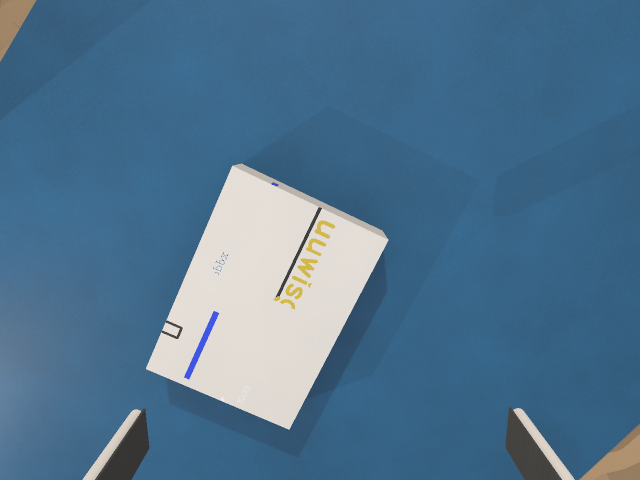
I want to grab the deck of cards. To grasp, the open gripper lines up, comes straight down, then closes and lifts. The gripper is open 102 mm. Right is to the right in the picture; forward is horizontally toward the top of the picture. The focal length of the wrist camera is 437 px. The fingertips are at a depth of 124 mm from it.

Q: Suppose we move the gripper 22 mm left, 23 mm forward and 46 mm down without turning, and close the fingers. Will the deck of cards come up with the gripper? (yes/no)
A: yes

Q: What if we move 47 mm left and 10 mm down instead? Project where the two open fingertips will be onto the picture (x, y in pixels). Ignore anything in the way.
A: (9, 407) and (340, 405)
